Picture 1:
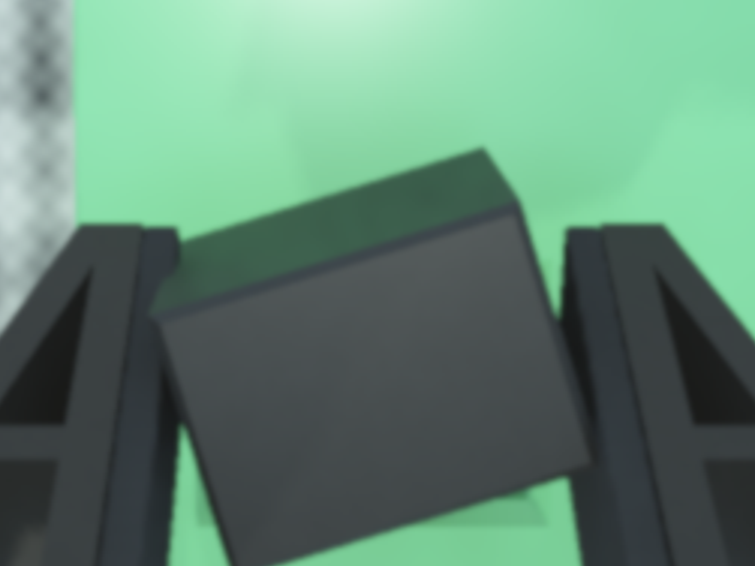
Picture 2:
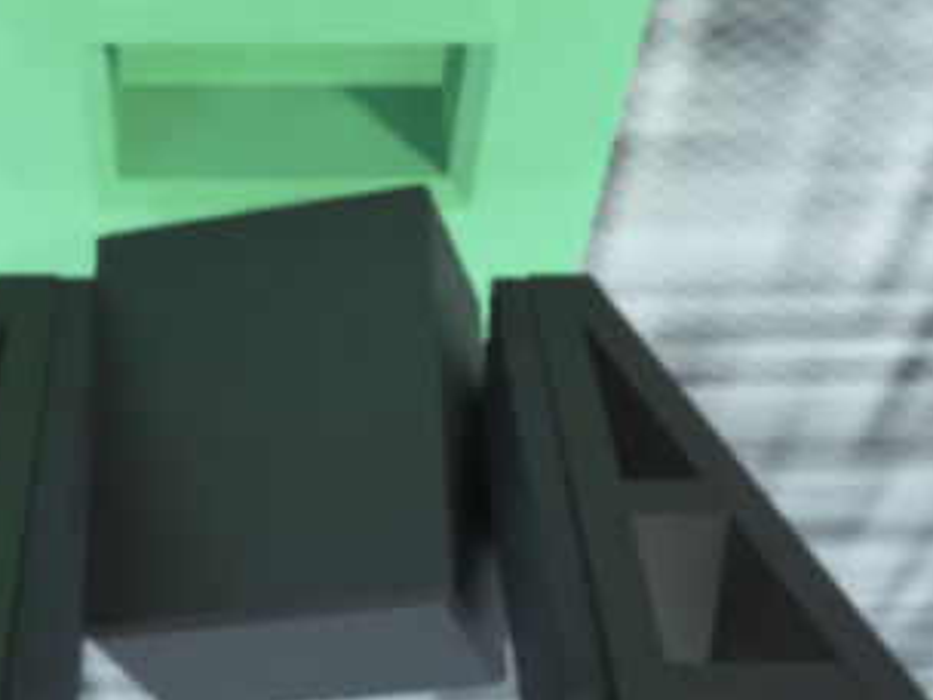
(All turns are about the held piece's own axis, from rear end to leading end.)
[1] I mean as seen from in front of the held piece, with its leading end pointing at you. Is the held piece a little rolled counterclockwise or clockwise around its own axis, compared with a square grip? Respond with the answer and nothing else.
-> Clockwise

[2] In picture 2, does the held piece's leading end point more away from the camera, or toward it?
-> Away

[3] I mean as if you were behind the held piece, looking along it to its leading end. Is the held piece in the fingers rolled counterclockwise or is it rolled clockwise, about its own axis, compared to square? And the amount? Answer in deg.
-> Counterclockwise, 17°
